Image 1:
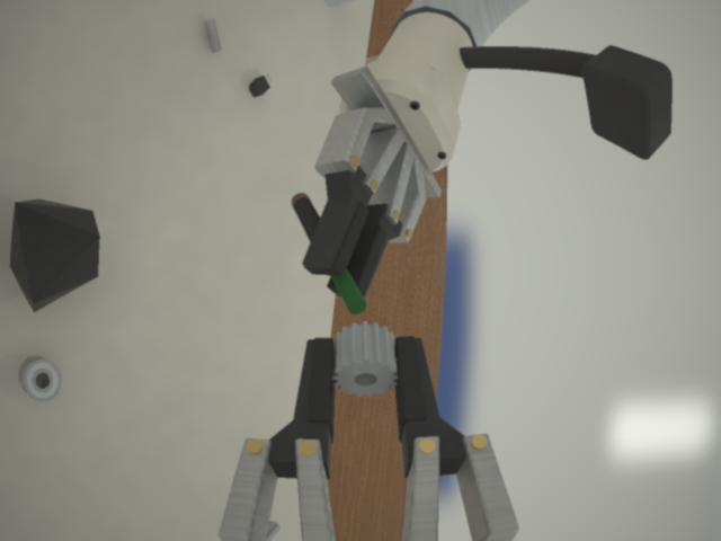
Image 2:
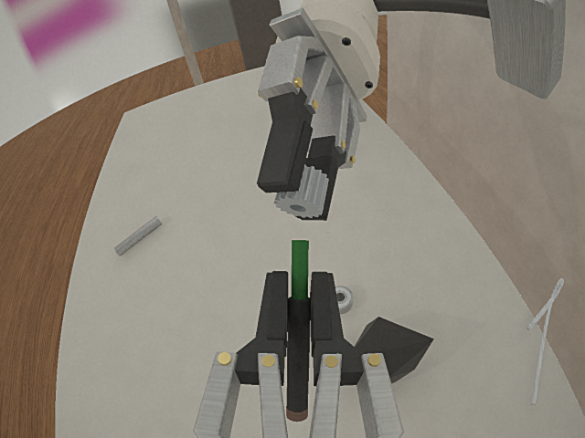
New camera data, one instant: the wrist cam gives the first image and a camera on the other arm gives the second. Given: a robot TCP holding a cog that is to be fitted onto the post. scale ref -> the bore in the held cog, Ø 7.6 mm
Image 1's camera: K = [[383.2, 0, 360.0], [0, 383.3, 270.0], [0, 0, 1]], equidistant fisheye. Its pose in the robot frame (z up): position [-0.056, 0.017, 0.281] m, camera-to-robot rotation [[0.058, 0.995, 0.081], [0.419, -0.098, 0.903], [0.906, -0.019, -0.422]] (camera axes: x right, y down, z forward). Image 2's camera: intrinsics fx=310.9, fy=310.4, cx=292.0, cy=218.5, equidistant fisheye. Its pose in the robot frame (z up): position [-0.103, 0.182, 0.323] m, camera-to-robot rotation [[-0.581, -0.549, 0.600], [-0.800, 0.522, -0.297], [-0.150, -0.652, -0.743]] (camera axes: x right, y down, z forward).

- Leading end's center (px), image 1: (364, 342)
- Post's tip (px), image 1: (357, 307)
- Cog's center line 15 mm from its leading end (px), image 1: (365, 376)
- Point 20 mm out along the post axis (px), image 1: (379, 346)
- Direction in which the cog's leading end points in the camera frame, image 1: [-0.01, -0.64, 0.77]
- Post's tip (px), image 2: (300, 240)
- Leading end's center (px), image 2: (297, 208)
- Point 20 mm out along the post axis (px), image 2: (300, 193)
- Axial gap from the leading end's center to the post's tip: 14.0 mm
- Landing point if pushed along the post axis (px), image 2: (297, 239)
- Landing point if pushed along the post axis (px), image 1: (350, 315)

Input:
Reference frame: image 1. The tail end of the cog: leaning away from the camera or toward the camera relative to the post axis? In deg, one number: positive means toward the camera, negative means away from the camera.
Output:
7

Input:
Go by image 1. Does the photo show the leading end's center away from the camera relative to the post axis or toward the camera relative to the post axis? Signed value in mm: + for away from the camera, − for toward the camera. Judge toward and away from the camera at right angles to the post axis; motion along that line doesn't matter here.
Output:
2.1

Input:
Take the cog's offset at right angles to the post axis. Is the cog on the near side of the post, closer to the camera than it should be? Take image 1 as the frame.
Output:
No

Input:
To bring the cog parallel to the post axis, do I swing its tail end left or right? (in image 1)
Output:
Right
